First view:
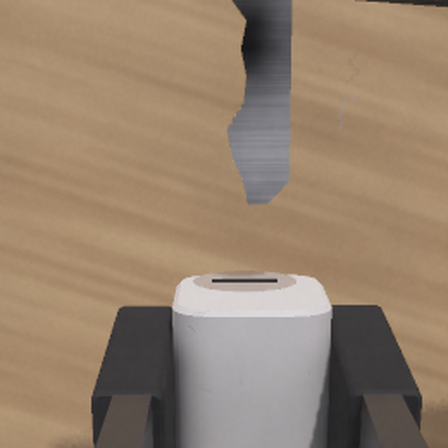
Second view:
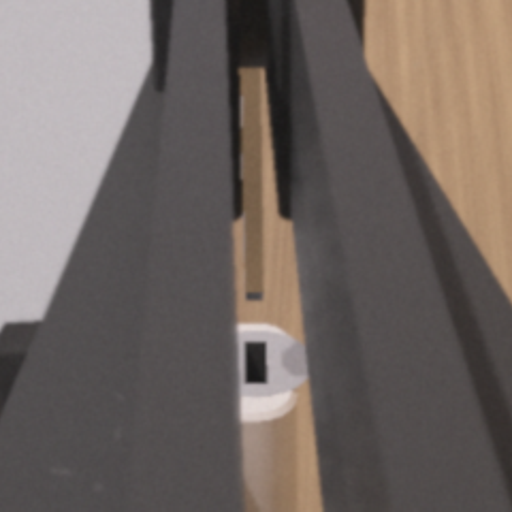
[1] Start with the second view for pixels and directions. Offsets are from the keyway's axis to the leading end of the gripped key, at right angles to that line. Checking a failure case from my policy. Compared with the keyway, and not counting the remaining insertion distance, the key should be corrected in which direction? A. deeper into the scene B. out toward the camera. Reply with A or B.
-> A
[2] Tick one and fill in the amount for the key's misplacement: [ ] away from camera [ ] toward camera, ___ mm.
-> Toward camera, 2 mm
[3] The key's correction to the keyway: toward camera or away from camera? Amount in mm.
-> Away from camera, 2 mm.
